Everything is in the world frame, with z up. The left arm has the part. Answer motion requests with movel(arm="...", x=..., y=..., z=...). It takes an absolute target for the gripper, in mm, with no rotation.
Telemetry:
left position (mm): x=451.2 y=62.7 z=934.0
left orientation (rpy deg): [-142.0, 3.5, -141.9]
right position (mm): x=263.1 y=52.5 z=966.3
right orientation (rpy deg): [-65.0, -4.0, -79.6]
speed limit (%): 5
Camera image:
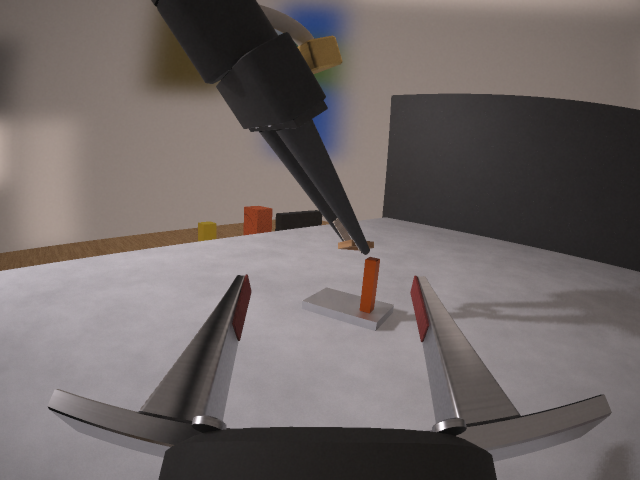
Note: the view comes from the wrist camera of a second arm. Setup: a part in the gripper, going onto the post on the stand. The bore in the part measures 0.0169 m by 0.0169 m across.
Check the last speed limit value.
5%
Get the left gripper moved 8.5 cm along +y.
movel(arm="left", x=451.2, y=147.7, z=934.0)
